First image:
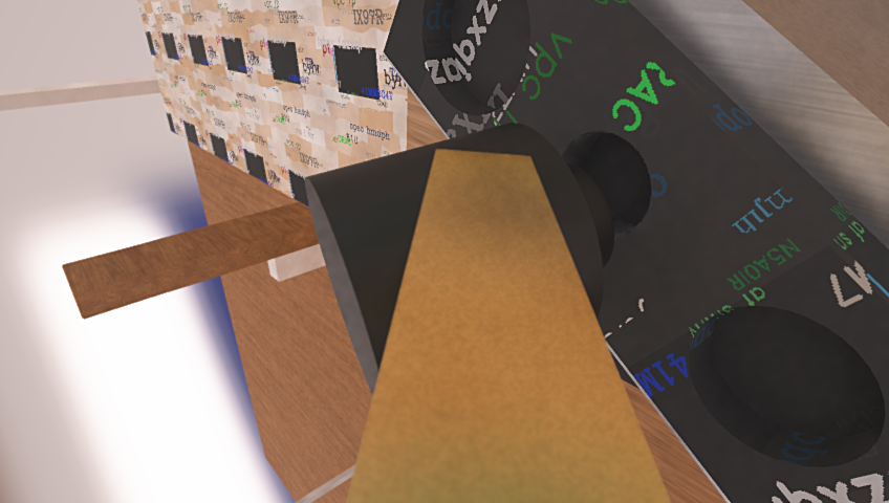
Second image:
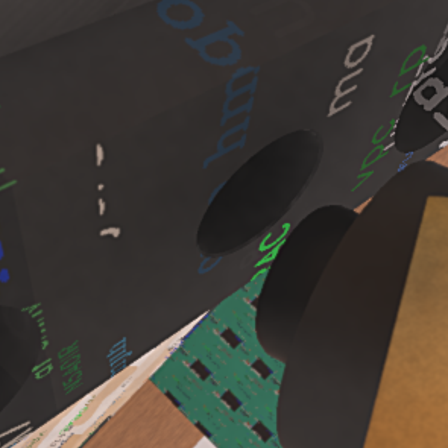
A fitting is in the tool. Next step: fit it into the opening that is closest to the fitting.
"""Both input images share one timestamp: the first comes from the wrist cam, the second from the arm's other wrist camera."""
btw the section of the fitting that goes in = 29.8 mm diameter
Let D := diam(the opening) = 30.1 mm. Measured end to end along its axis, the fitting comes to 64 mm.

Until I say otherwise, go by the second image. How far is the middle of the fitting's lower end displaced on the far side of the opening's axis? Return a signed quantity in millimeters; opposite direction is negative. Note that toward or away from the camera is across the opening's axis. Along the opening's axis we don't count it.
-3.0
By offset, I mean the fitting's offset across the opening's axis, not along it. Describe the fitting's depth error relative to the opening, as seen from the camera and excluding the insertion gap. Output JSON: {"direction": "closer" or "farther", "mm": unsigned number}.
{"direction": "closer", "mm": 3.0}
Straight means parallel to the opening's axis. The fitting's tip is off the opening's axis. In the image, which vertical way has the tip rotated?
Down
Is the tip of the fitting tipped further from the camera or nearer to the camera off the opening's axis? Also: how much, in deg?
9 deg further
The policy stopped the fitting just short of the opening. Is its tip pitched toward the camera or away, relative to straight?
Its tip is pitched away from the camera.
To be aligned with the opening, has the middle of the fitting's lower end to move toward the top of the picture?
yes
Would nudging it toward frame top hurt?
No
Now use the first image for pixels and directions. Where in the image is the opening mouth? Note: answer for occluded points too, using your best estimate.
[600, 185]
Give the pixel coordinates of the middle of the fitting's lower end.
[578, 218]
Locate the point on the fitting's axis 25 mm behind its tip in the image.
[494, 246]
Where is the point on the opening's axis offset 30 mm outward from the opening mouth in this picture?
[530, 212]
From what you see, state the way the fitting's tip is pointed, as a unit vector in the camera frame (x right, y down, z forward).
[0.91, -0.30, 0.28]
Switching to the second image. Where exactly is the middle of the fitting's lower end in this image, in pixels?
[303, 279]
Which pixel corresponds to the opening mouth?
[262, 195]
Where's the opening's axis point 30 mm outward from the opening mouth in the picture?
[377, 307]
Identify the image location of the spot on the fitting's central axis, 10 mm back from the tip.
[350, 302]
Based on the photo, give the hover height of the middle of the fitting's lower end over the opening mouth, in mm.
17.3
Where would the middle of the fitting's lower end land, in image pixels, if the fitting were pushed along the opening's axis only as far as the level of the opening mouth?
[235, 213]
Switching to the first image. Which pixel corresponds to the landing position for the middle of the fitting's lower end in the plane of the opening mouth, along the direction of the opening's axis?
[616, 201]
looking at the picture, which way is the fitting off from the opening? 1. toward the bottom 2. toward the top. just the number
1
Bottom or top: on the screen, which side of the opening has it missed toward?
bottom
